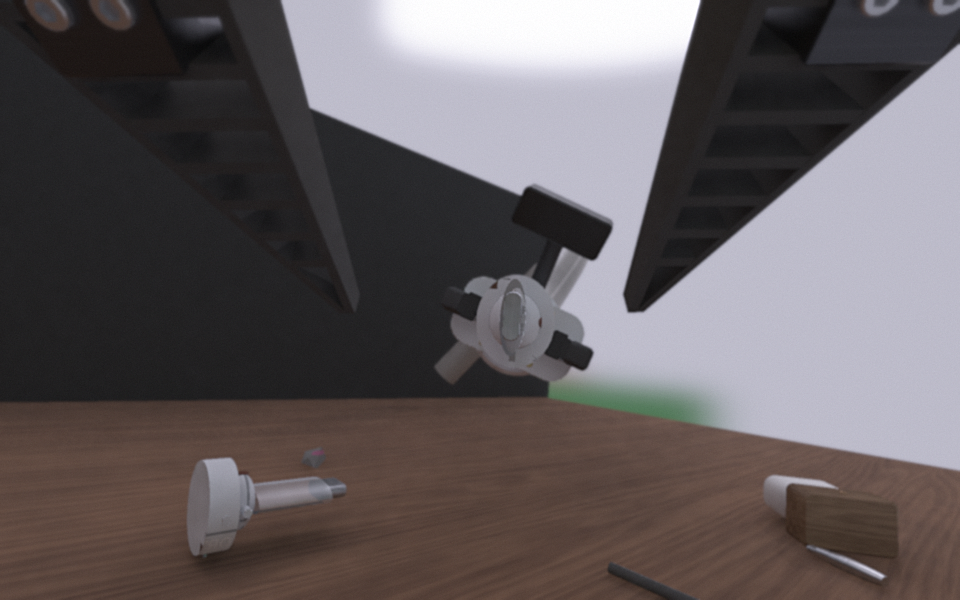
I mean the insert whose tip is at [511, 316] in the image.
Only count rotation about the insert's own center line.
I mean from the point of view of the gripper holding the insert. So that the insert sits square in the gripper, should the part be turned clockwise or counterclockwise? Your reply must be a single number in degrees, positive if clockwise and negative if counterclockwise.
-20
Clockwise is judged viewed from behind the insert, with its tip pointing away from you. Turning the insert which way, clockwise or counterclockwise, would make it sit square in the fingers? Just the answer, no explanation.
counterclockwise
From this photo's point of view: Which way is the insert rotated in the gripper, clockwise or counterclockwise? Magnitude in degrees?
counterclockwise, 20°
